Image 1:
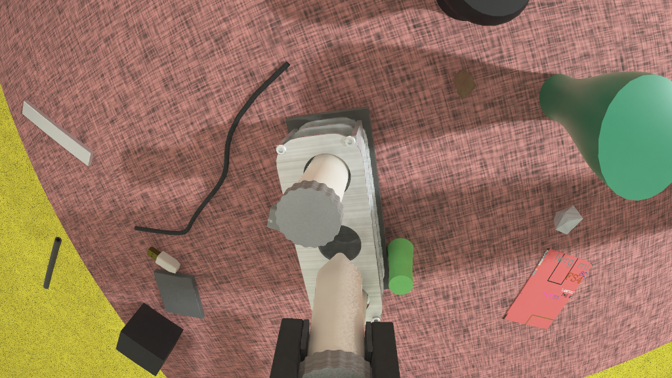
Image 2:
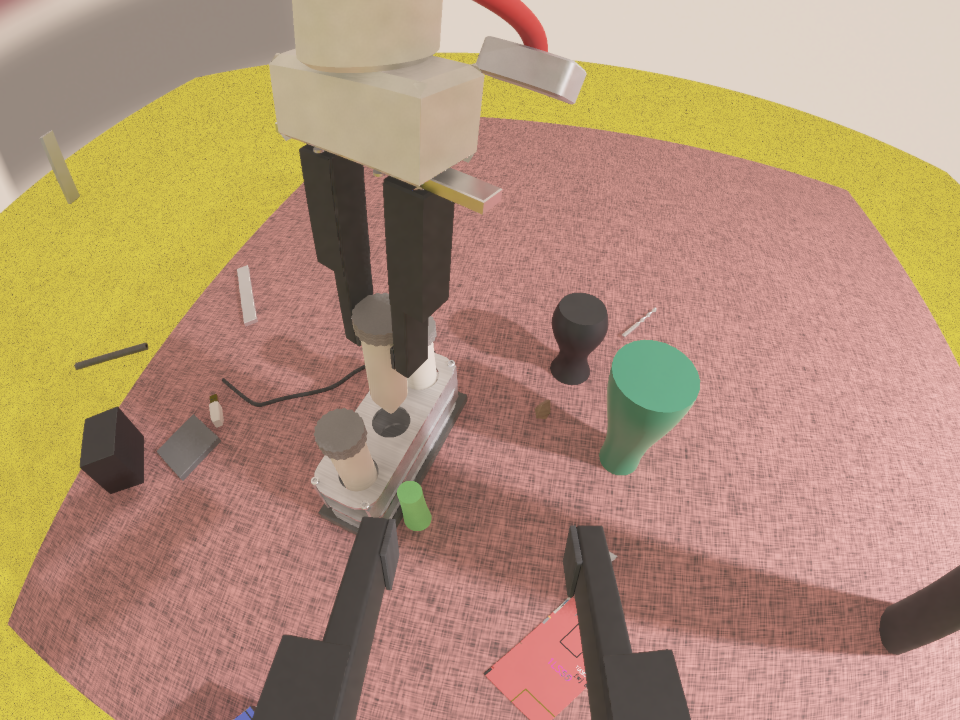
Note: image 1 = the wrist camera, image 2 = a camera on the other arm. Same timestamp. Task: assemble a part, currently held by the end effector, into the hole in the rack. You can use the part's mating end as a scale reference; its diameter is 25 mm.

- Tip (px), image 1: (340, 257)
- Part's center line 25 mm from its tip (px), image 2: (388, 389)

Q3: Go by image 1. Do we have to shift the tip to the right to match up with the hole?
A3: No
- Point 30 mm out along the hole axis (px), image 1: (332, 271)
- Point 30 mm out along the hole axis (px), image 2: (384, 396)
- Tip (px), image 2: (391, 409)

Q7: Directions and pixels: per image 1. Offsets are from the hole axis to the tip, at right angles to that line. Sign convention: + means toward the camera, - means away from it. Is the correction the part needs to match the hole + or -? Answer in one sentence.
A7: The correction is -.
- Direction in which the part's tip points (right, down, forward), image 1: [0.03, -0.40, 0.92]
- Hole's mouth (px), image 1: (339, 244)
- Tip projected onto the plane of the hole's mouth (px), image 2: (394, 421)

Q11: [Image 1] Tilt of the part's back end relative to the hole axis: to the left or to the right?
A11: Right

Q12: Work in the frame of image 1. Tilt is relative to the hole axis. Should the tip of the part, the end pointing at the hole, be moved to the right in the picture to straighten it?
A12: Yes
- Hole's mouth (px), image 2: (391, 421)
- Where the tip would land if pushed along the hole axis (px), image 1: (343, 243)
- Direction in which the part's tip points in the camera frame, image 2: [-0.09, 0.61, 0.79]
